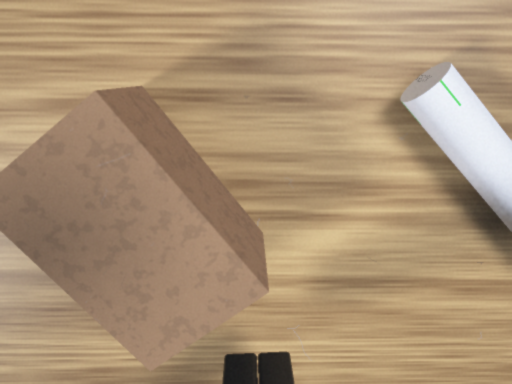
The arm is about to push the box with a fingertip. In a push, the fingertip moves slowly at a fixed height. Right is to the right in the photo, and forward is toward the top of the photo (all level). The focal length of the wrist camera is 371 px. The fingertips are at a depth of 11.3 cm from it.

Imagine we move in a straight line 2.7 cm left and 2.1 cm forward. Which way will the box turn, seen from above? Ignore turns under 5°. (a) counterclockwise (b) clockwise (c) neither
b
